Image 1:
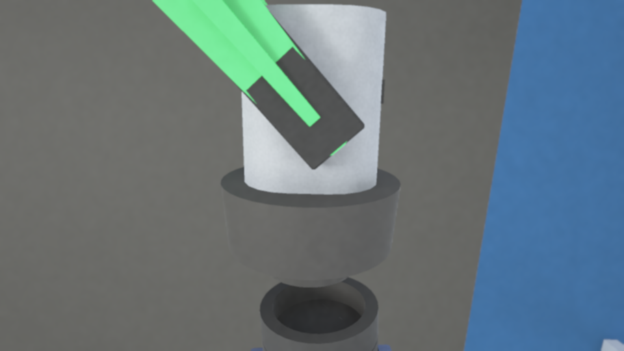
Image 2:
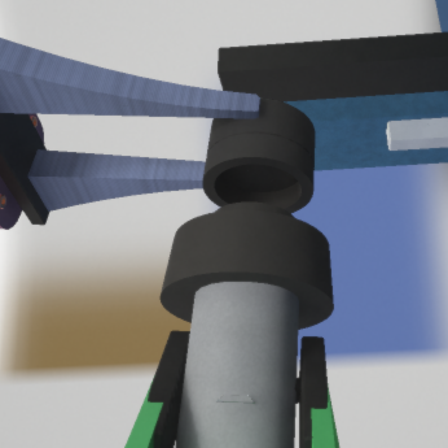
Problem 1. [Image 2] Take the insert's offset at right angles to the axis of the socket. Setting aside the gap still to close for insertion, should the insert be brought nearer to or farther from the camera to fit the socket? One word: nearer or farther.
farther

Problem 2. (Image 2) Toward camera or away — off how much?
2.3 mm toward the camera.

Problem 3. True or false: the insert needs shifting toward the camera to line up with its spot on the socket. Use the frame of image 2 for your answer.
False

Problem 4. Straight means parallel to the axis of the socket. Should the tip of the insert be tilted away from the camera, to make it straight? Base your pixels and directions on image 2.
Yes
